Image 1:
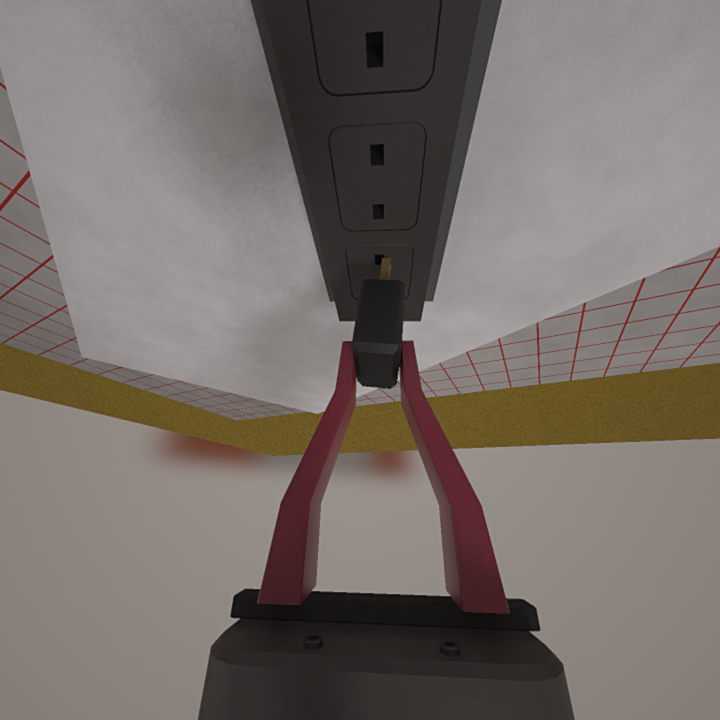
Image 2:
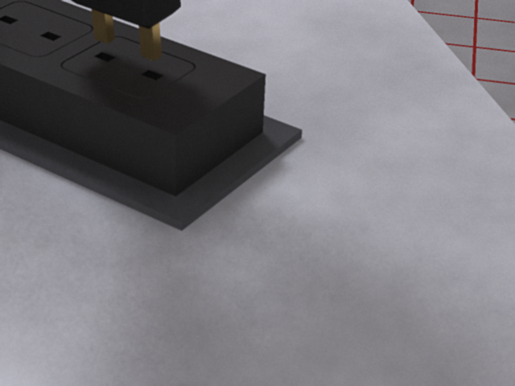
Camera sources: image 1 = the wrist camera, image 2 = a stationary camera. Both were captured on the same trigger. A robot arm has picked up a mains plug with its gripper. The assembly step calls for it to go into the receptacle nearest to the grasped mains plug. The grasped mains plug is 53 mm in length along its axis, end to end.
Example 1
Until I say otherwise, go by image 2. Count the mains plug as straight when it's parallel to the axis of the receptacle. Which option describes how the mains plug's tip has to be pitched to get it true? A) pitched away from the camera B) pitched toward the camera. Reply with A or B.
B
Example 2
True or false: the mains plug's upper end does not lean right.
true
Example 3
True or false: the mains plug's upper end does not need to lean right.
false
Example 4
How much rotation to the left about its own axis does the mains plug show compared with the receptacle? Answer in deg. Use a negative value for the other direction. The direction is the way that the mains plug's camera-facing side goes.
+1
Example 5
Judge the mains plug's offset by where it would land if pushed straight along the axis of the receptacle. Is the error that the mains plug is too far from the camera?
Yes
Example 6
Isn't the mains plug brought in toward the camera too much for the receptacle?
No
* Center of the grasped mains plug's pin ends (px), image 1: (386, 278)
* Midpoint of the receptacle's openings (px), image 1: (379, 275)
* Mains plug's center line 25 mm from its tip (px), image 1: (381, 318)
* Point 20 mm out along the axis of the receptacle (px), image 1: (378, 306)
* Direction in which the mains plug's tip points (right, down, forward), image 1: [0.12, -0.88, 0.46]
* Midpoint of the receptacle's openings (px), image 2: (128, 65)
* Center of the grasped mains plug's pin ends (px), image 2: (128, 48)
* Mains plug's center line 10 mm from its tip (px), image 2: (125, 24)
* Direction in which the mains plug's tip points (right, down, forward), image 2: [0.01, 0.80, 0.60]
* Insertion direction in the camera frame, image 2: [-0.04, 0.82, 0.56]
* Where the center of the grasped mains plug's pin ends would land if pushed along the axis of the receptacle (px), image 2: (128, 60)
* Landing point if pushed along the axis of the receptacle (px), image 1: (386, 271)
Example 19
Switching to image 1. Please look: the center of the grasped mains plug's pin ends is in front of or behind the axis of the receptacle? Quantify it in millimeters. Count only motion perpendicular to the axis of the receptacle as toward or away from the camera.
2.9 mm in front
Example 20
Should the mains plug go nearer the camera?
No
